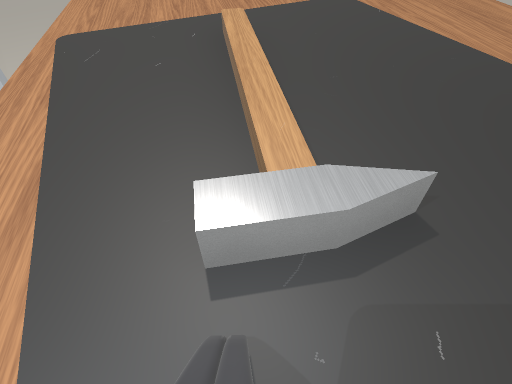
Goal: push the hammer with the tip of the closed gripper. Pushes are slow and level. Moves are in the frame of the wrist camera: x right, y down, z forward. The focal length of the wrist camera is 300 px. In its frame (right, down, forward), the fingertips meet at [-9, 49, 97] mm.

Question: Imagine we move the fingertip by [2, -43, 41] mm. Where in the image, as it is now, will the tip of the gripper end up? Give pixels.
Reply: [240, 205]

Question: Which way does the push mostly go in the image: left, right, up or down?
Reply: up

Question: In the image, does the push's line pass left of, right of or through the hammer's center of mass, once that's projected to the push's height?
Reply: Left of it

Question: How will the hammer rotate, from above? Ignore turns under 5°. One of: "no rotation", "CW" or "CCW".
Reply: CW
